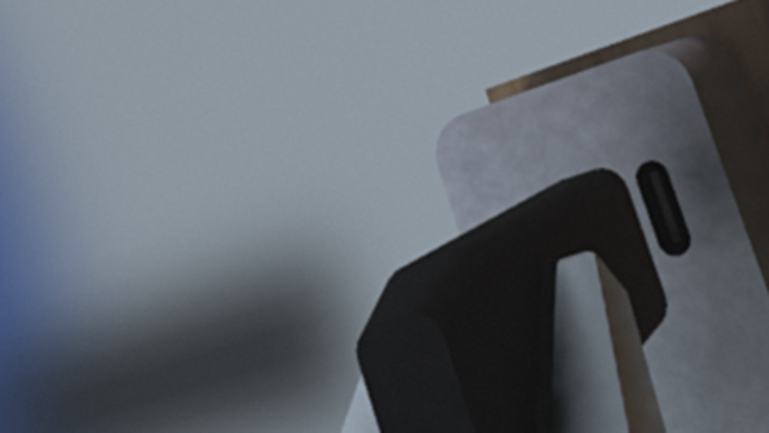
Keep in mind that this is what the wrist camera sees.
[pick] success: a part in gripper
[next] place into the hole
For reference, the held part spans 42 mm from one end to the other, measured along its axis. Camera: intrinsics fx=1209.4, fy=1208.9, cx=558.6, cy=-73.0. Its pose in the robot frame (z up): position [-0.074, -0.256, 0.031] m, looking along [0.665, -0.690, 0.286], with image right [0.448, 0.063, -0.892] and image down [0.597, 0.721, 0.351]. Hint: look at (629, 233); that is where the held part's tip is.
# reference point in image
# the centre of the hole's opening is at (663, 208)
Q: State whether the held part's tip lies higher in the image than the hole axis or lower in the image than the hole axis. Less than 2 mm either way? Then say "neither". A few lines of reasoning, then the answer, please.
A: Tip at (629, 233), hole at (663, 208)
Gap along the axis ≈ 9.6 mm
Pushed straight in, it lands at (656, 210)
Its miss has a component of 2.9 px toward the bottom of the picture
Scale that way ≈ 10.94 px/mm
Offset = 2.9 / 10.94 = 0.3 mm
So: neither
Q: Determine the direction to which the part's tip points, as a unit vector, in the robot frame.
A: [0.79, -0.62, 0.00]
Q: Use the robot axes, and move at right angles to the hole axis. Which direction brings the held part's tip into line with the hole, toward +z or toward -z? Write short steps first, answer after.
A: Move to the right ≈ 0.6 mm, along [0.21, 0.27, -0.94]
Move toward the bottom of the picture ≈ -0.3 mm, along [0.58, 0.74, 0.34]
z: 0.6 × -0.94 + -0.3 × 0.34 = -0.7 mm
So: -z
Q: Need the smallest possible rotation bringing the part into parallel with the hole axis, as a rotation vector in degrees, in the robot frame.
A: [0, 0, 0]
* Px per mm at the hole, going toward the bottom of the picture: 10.9
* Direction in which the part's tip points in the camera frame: [0.31, 0.03, 0.95]
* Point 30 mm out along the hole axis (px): (561, 296)
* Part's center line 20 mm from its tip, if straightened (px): (555, 297)
